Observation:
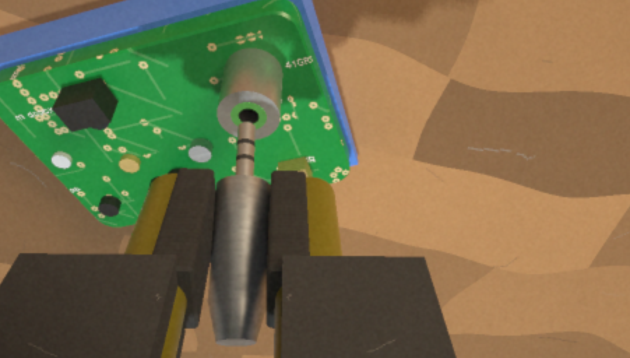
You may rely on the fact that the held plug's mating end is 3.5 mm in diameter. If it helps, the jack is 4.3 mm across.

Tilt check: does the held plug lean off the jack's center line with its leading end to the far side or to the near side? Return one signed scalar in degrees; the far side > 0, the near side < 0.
-17
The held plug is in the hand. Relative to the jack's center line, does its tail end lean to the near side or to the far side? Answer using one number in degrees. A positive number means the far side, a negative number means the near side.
17
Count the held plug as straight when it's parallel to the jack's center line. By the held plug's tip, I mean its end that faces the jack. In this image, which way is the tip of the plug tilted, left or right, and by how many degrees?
Left, 3 degrees
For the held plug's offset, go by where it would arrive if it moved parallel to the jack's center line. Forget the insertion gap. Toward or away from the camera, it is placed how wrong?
Too much toward the camera
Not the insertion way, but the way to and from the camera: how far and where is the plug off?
1 mm too close to the camera
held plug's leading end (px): (246, 124)
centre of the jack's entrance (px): (248, 116)
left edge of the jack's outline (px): (238, 114)
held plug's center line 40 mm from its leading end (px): (237, 323)
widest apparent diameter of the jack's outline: 21 px
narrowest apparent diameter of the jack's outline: 16 px
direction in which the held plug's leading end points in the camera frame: [-0.03, -0.91, 0.41]
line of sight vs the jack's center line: 40 degrees
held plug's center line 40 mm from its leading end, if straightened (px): (227, 296)
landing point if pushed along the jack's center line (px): (248, 112)
